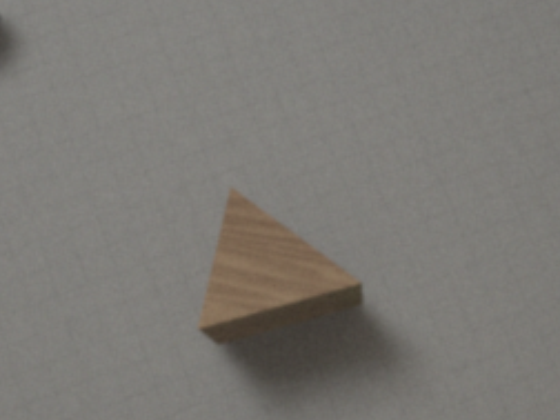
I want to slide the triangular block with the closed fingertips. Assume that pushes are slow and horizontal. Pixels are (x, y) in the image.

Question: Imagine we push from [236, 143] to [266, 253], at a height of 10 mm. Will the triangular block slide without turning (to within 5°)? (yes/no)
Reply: no
